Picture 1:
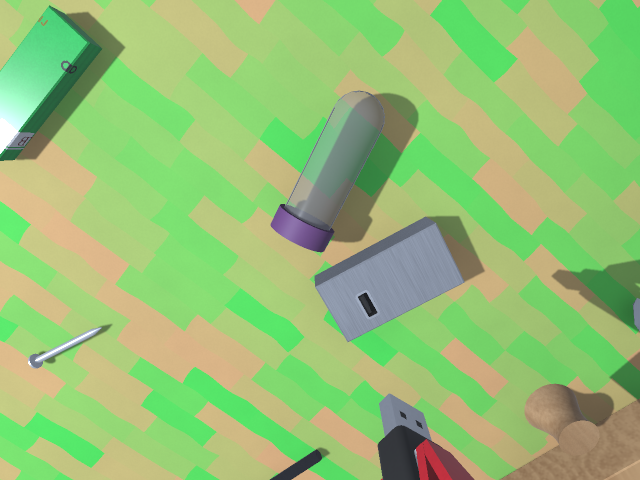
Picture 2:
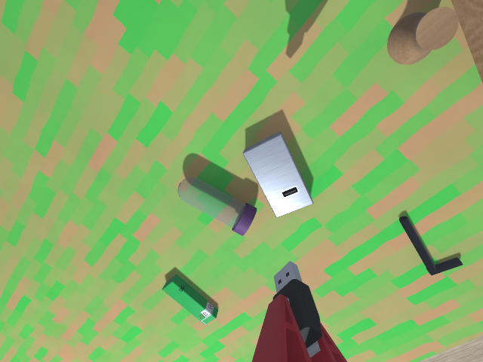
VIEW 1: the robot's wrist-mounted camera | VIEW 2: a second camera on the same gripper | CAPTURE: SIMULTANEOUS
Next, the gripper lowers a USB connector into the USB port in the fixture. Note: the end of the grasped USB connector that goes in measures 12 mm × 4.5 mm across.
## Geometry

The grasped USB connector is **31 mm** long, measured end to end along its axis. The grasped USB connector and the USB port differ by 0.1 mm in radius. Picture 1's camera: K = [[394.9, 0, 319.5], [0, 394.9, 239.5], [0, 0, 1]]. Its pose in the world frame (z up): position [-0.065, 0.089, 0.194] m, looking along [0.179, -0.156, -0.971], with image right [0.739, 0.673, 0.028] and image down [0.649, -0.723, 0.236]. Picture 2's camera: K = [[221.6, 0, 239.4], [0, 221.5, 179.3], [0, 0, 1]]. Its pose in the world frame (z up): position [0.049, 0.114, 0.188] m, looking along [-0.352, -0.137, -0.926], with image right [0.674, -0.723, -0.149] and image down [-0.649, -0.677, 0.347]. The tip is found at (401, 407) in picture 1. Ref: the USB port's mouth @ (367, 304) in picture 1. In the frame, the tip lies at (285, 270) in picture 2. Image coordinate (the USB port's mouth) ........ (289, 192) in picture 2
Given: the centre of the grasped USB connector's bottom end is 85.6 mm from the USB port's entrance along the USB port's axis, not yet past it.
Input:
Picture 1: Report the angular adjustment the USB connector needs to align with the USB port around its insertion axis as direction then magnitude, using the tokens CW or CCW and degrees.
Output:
CW 26
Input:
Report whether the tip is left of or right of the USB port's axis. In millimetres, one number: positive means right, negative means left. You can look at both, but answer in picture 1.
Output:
-1.2
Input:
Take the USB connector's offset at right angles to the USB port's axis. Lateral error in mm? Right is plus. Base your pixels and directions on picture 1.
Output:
-1.2 mm
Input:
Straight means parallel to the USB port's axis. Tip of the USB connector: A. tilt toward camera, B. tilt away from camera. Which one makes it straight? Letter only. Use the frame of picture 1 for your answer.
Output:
B
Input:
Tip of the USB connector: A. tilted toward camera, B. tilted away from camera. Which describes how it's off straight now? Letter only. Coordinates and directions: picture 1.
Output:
A
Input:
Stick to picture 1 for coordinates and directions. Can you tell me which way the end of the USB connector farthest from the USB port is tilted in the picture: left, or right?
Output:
Left
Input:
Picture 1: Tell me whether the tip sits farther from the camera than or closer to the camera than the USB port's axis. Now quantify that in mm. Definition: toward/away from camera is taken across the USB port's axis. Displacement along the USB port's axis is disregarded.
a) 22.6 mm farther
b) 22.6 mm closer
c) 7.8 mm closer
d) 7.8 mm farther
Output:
c
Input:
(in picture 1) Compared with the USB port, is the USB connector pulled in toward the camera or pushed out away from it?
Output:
Pulled in
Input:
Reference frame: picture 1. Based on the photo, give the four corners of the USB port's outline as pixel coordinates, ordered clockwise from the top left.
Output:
(357, 296), (366, 292), (377, 312), (369, 317)
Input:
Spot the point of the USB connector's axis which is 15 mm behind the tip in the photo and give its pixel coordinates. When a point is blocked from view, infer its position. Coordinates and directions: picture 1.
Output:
(413, 457)
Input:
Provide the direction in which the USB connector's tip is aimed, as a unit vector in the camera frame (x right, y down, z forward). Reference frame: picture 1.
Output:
[0.00, -0.38, 0.93]
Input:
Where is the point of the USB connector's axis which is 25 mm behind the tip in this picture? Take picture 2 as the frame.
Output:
(297, 322)
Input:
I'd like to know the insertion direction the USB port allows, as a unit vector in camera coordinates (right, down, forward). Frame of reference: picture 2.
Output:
[0.15, -0.35, 0.93]
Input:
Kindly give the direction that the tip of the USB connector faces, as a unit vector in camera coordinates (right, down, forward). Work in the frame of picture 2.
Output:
[0.00, -0.38, 0.93]
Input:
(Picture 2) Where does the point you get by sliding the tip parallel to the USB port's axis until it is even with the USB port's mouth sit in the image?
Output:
(281, 195)
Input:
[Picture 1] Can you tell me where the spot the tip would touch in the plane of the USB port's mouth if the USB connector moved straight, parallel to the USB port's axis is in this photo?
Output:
(360, 291)
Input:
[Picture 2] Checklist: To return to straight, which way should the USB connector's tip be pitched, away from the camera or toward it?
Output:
The tip should be pitched 3° away from the camera.
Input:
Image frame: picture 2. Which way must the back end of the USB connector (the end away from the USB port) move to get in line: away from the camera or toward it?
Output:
Toward it
